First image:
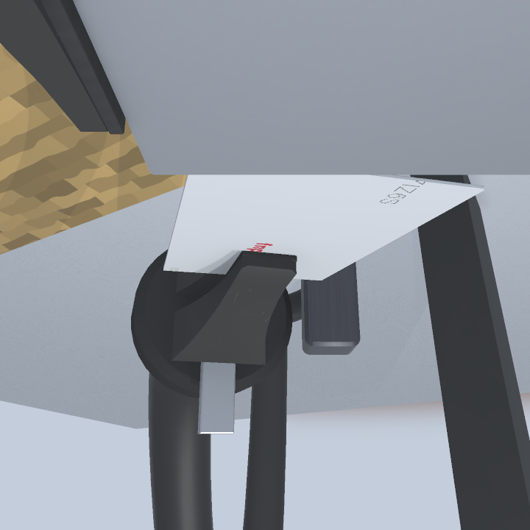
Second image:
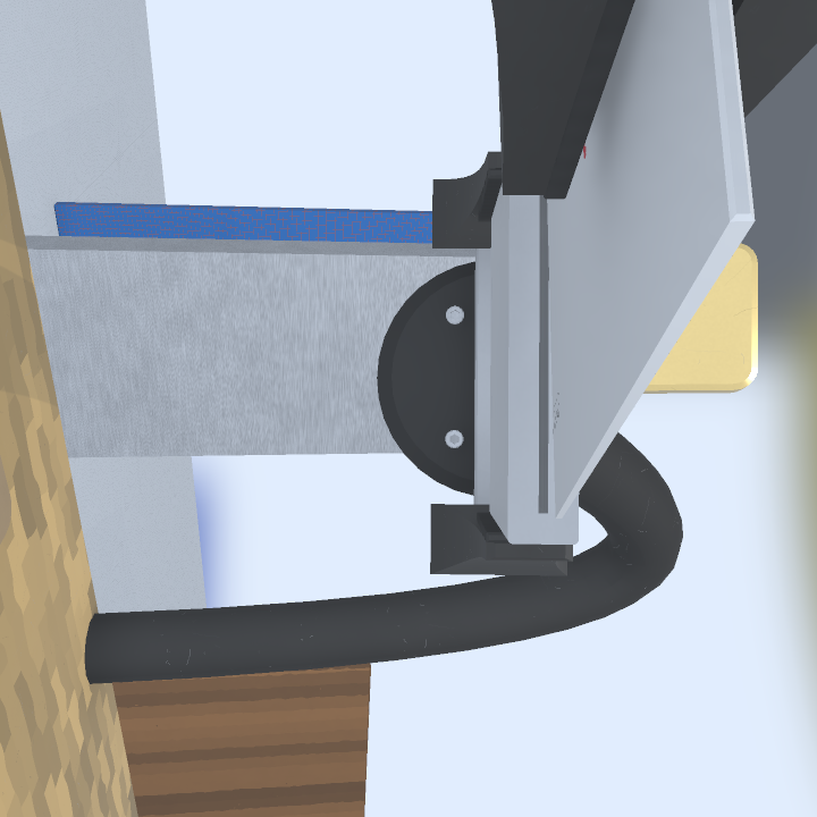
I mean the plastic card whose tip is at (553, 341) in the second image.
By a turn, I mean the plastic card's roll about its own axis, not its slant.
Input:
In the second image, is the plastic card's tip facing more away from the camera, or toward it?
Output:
away

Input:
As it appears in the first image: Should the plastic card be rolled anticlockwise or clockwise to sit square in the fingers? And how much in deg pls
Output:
clockwise, 1.1°

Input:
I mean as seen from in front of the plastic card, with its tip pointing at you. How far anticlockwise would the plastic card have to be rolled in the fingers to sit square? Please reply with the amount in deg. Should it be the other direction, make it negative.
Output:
-1.1

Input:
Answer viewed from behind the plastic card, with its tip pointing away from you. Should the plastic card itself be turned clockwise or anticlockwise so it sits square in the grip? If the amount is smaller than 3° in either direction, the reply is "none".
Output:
none

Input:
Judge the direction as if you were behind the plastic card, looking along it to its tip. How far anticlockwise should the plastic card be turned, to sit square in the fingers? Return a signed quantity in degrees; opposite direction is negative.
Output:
1.1
